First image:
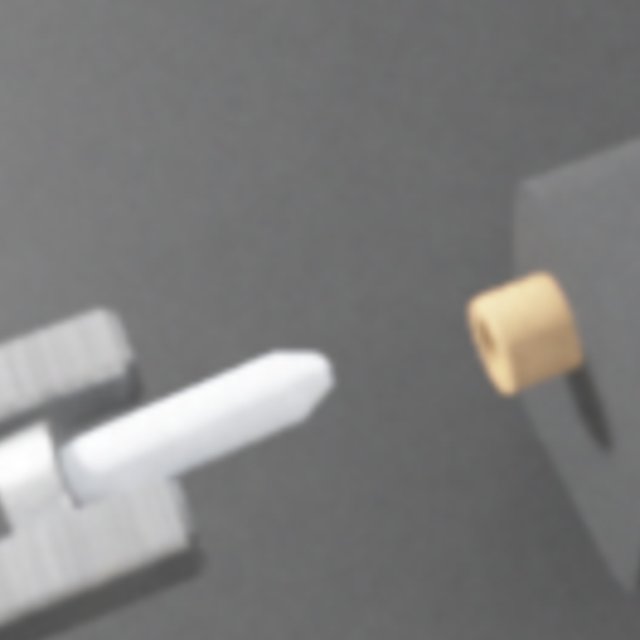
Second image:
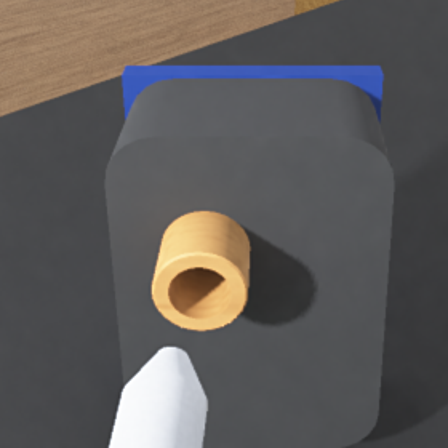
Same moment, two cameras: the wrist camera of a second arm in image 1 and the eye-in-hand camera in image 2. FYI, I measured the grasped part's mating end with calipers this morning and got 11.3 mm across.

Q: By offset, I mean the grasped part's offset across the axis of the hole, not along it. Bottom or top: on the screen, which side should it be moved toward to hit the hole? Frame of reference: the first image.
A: bottom

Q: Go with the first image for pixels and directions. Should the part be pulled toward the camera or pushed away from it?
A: pushed

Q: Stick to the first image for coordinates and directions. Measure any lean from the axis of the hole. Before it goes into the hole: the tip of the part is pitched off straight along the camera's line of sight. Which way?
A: Toward the lens

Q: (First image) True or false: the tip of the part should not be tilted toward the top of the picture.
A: True

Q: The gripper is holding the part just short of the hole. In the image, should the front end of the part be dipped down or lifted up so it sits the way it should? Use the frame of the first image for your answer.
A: down
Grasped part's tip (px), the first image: (327, 370)
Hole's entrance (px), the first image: (490, 347)
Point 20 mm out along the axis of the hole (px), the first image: (385, 389)
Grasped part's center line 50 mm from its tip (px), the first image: (42, 494)
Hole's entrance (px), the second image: (199, 293)
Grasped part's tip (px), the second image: (172, 357)
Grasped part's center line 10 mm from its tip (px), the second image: (160, 423)
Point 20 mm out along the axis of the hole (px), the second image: (188, 377)
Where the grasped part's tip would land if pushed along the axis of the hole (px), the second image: (193, 234)
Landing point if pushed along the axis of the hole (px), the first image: (488, 307)
